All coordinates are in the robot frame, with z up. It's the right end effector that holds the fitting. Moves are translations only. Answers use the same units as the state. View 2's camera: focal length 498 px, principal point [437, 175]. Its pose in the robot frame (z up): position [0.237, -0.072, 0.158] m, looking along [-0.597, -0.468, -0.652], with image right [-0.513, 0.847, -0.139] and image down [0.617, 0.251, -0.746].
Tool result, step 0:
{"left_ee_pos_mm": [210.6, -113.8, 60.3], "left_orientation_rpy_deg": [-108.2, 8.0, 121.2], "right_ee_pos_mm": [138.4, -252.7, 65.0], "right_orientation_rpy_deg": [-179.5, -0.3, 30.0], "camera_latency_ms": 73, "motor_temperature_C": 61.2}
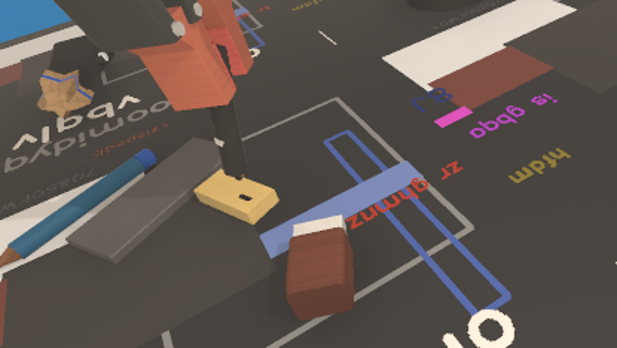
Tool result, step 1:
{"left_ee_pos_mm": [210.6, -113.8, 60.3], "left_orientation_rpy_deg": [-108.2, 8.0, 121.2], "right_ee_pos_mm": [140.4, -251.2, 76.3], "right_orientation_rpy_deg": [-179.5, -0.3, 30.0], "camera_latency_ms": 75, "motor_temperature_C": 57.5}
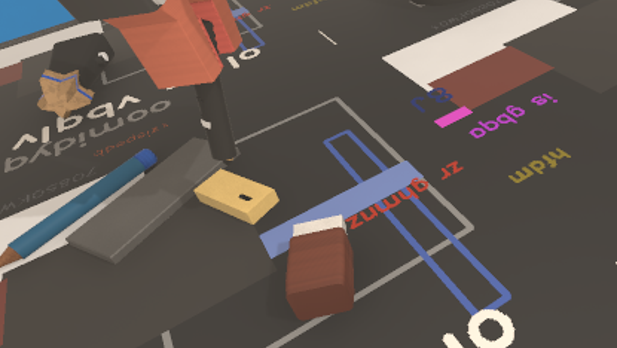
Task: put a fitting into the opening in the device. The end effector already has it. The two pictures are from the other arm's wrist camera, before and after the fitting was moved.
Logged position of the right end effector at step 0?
[138.4, -252.7, 65.0]
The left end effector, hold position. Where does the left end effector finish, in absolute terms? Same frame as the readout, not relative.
[210.6, -113.8, 60.3]
